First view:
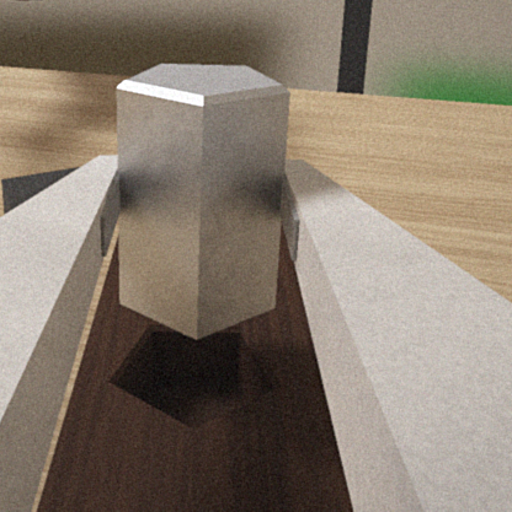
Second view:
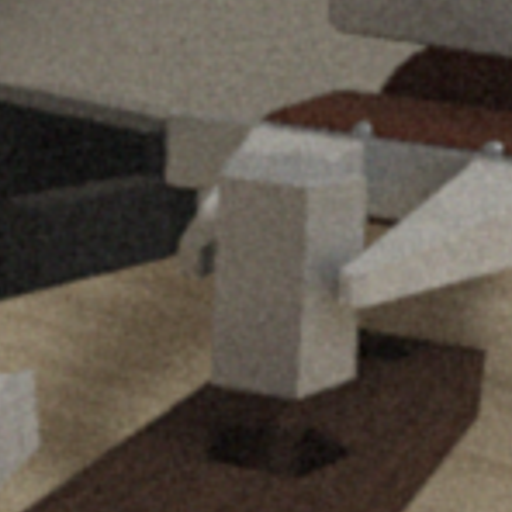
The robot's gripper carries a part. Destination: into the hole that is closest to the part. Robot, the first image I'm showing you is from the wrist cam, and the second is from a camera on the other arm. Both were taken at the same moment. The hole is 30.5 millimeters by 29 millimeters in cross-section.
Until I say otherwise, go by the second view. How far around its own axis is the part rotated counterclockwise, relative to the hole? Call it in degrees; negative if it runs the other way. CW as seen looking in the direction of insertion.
0
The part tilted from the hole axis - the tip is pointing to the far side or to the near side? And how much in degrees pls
0 degrees
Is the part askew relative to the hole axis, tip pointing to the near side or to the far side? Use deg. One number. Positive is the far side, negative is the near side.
0
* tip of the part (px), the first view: [197, 297]
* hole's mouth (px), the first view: [195, 366]
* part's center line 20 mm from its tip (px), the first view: [200, 201]
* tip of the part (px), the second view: [277, 377]
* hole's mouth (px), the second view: [275, 445]
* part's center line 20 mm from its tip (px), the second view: [282, 280]
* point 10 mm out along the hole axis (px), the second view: [278, 398]
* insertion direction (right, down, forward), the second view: [-0.11, 0.94, 0.31]
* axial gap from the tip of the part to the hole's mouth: 15 mm
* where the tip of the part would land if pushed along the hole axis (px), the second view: [273, 446]
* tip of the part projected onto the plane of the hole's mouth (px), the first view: [196, 363]
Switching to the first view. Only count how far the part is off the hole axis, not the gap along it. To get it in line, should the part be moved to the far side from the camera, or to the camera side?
To the camera side, 1 mm.
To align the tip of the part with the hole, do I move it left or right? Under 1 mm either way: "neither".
neither
